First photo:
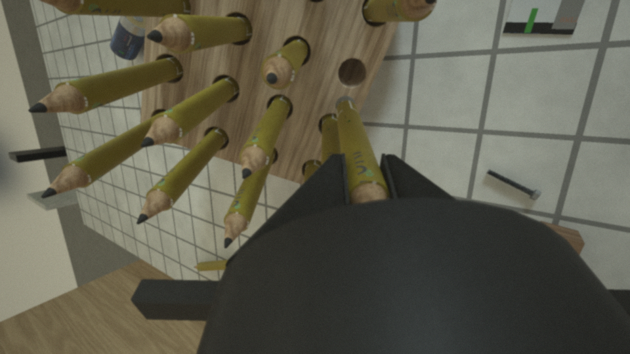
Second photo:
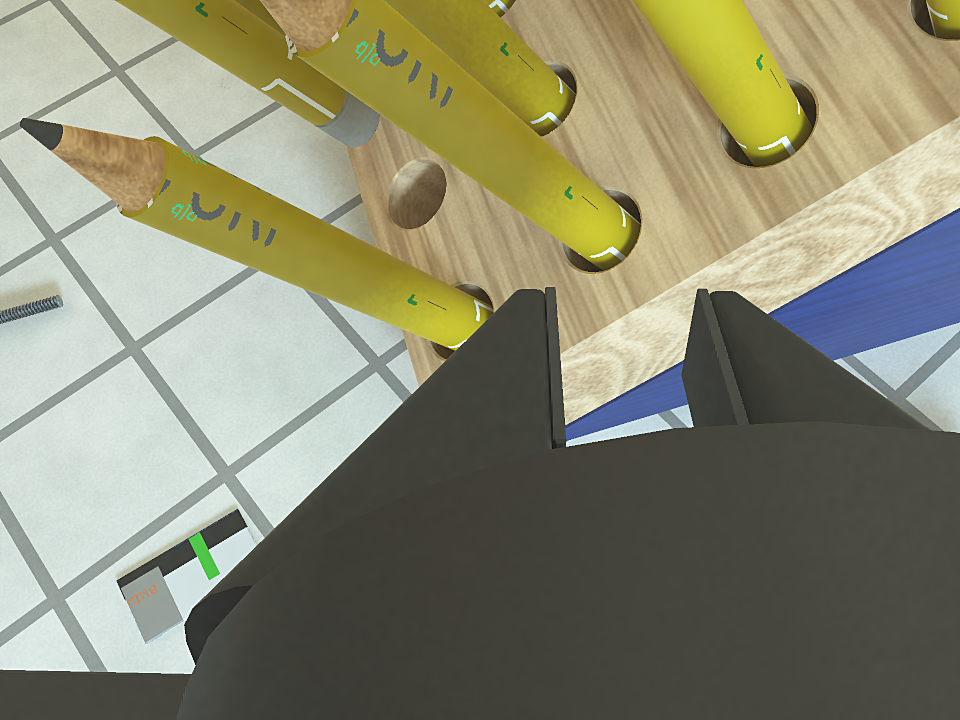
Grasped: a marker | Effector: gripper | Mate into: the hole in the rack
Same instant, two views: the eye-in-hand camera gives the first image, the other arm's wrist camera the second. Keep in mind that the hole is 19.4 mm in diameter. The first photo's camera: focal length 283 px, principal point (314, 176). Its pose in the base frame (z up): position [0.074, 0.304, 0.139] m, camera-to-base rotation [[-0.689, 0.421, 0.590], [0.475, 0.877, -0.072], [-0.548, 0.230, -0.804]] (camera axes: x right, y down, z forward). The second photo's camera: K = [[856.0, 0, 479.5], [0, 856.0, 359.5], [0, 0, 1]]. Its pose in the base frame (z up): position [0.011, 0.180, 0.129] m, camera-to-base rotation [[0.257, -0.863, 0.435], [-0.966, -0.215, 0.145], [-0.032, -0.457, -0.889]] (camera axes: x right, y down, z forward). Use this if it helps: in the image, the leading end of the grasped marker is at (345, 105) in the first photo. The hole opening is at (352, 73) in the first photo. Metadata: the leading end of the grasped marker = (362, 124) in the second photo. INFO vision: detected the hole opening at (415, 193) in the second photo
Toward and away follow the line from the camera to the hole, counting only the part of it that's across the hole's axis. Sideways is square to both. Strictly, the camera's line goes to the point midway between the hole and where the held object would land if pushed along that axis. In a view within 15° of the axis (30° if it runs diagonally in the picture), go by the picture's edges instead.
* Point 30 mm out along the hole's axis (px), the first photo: (356, 81)
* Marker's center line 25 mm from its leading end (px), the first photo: (347, 115)
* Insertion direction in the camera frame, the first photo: [0.03, -0.48, 0.88]
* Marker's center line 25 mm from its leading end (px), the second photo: (293, 78)
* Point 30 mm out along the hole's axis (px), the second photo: (336, 144)
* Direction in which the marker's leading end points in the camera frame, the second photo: [0.56, 0.23, 0.80]
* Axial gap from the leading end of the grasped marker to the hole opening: 12 mm
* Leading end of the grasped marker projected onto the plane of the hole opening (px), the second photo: (390, 143)
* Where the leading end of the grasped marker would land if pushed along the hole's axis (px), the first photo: (344, 101)

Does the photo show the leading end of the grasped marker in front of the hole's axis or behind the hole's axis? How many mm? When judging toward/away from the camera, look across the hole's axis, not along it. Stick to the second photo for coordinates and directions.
18 mm behind

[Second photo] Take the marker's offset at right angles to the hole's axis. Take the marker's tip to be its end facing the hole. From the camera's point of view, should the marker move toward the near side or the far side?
Toward the near side.
